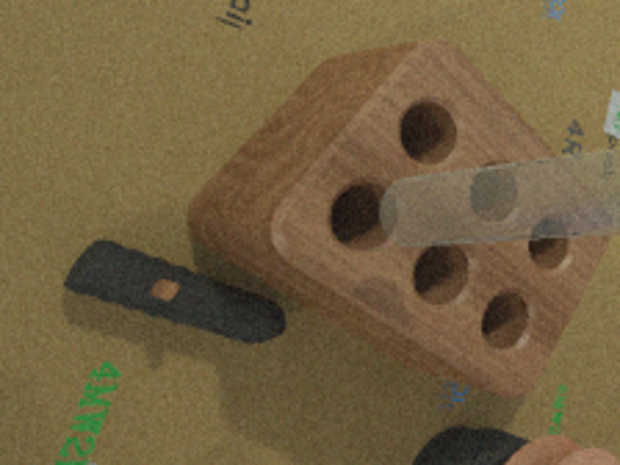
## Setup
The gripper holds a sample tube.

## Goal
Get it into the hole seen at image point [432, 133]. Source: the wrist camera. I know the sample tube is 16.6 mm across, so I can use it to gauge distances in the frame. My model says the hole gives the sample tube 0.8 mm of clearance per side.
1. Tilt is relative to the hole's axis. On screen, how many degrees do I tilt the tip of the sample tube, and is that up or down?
6°, up
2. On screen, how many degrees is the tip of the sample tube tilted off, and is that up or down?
6°, down
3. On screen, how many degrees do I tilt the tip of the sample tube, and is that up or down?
6°, up
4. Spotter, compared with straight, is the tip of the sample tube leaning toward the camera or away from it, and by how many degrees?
Toward the camera, 6°
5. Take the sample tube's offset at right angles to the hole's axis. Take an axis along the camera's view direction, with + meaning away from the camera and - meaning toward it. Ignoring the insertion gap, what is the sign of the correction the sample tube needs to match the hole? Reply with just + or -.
+
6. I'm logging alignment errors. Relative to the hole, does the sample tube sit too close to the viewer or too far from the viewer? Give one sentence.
It sits too close to the viewer.
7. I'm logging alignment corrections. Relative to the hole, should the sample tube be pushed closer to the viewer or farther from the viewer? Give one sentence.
It should be pushed farther from the viewer.
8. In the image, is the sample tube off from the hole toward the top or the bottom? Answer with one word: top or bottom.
bottom
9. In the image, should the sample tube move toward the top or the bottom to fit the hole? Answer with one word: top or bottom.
top
